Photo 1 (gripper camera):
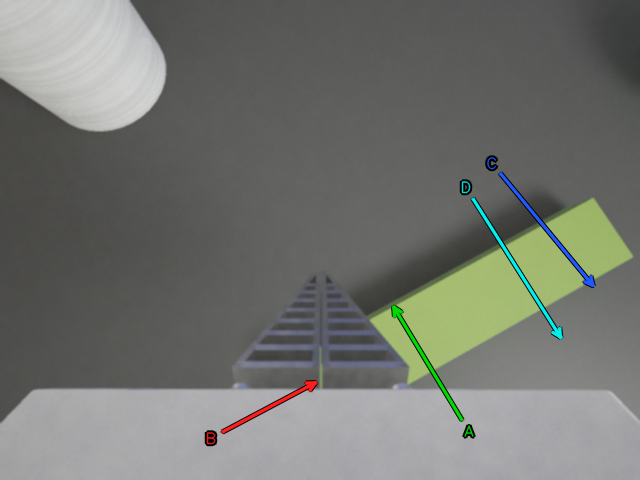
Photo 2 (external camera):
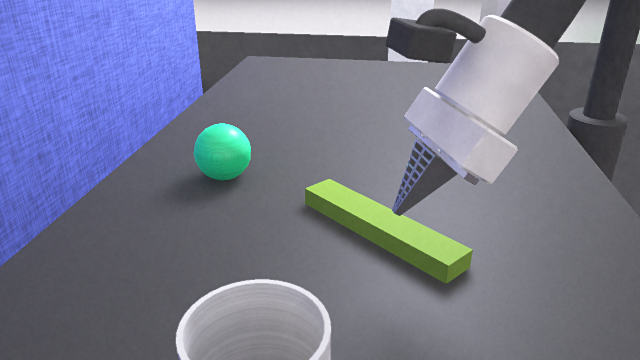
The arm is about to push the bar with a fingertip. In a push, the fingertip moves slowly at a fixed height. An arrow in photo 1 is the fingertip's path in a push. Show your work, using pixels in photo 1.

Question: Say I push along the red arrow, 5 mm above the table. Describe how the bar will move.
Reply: Center of mass: (453, 310)
Path: (222, 431) to (315, 382)
Looking along the push, its line passes 1 mm right of the center of mass.
That leaves almost no lever to turn it.
Answer: It slides along with almost no turn.
